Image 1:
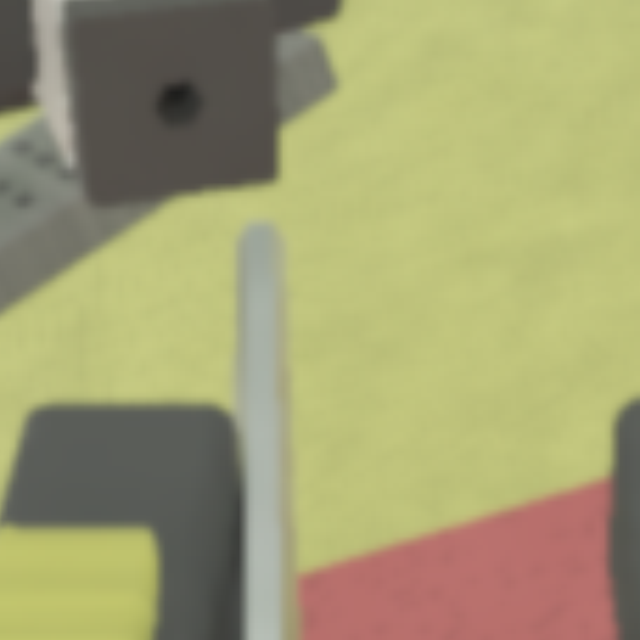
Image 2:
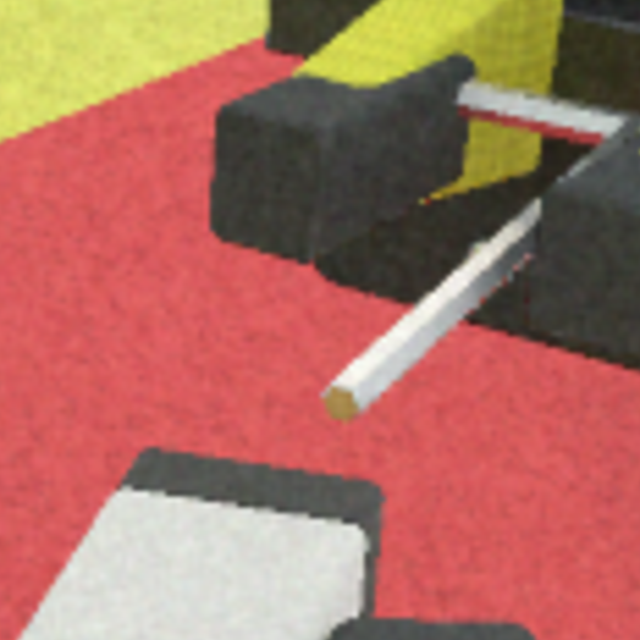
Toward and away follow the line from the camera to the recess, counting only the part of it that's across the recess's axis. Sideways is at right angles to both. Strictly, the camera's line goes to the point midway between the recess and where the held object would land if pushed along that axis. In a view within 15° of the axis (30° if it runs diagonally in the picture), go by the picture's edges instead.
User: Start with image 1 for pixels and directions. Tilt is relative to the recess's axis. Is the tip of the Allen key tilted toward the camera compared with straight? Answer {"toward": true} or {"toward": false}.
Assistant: {"toward": false}
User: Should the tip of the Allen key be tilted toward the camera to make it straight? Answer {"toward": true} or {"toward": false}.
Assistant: {"toward": true}
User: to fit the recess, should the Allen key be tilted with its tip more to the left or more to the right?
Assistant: left
